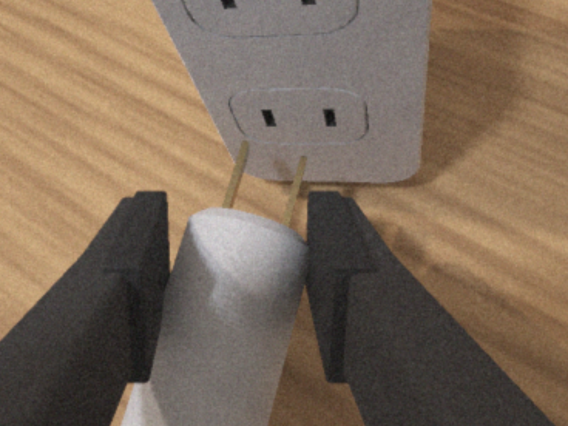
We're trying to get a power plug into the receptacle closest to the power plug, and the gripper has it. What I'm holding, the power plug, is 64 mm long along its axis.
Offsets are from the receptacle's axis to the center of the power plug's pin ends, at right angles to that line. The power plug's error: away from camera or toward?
Away from the camera.
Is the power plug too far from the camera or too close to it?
Too far from the camera, by 8 mm.
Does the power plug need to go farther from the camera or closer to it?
Closer to the camera, by 8 mm.
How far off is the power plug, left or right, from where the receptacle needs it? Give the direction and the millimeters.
4 mm left
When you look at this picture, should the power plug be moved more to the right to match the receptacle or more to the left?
right
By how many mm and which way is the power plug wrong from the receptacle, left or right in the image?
4 mm left
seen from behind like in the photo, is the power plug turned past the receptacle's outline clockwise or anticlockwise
clockwise
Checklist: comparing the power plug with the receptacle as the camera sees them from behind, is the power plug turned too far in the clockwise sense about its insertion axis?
Yes
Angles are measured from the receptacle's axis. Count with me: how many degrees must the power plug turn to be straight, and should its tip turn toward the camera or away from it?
6 degrees, away from the camera.
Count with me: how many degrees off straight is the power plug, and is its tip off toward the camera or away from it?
6 degrees, toward the camera.
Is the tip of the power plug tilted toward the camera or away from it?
toward
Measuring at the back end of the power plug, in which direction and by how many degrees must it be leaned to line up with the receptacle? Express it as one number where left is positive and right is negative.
-9°
